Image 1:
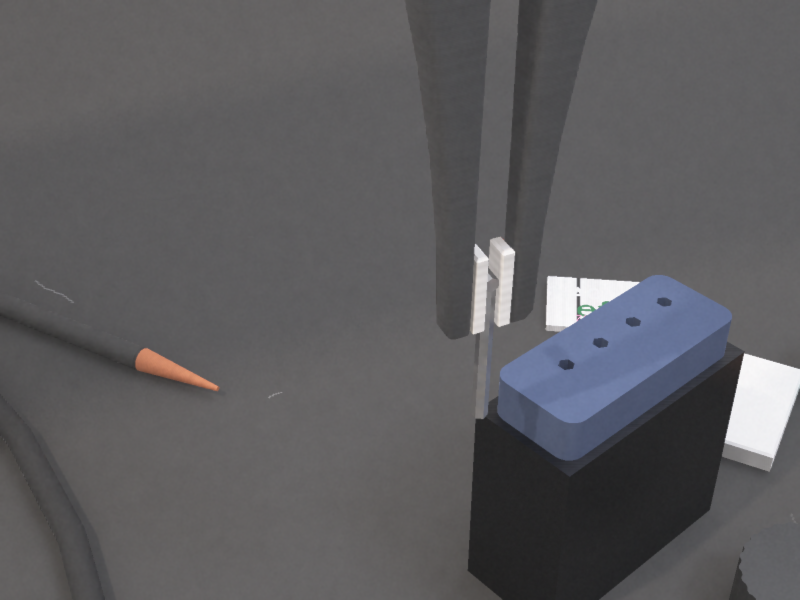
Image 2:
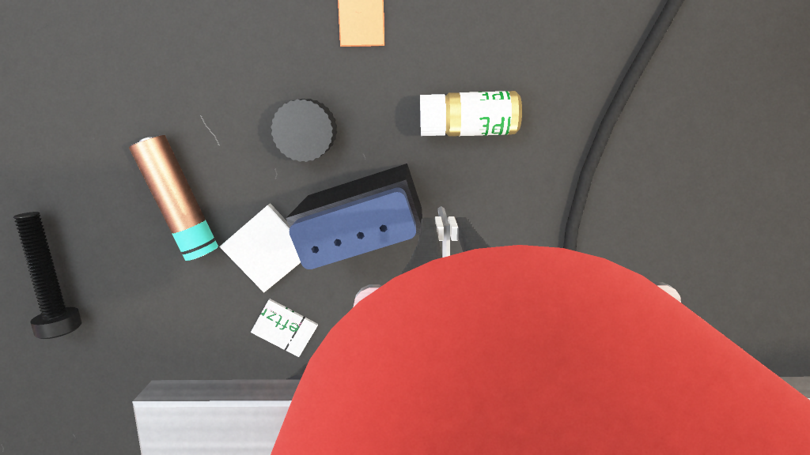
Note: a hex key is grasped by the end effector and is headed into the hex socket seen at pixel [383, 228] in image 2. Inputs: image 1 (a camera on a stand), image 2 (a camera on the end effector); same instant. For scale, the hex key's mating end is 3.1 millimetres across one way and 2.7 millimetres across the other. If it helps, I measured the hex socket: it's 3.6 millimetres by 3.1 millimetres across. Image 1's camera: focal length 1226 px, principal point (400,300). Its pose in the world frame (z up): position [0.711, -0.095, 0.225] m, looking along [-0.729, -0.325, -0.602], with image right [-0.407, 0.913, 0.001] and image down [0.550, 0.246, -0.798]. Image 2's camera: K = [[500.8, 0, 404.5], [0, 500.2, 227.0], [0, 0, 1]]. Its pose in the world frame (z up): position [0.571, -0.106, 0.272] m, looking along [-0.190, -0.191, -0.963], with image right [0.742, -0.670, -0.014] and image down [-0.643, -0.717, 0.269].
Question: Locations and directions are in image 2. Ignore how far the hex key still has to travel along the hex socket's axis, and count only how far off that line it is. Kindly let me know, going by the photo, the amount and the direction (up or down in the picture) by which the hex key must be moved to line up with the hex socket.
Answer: Down, 9.1 mm

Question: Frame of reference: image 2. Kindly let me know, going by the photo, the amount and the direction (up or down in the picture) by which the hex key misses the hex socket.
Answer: Up, 9.1 mm

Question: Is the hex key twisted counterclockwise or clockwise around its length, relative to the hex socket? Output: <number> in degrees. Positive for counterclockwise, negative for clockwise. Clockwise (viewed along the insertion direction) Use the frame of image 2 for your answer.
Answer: -17

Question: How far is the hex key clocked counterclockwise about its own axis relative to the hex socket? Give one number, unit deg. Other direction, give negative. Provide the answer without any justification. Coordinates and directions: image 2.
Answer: -17

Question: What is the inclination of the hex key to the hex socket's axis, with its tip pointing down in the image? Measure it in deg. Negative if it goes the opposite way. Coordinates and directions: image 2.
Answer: +1

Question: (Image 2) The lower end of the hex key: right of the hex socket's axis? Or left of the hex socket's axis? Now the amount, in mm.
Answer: Right, 24.5 mm

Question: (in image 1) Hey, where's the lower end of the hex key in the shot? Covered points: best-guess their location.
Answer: (479,414)

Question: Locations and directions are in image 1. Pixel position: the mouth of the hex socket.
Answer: (566,364)

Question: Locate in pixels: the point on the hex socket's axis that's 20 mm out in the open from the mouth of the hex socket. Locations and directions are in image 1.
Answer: (575,285)

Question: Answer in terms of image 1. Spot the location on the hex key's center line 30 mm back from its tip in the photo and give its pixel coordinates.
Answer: (487,288)

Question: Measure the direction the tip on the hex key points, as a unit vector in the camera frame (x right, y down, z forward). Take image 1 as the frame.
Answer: [-0.01, 0.79, 0.62]

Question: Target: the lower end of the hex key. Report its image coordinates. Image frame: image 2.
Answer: (441,209)

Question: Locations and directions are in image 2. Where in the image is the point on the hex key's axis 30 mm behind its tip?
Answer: (445,227)

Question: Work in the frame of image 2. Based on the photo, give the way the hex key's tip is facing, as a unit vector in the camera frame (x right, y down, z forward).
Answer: [0.01, -0.25, 0.97]

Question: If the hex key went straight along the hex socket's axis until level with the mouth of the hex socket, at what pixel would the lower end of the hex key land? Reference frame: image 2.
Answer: (440,208)

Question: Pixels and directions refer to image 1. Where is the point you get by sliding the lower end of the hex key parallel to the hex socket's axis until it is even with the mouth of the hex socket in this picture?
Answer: (478,426)
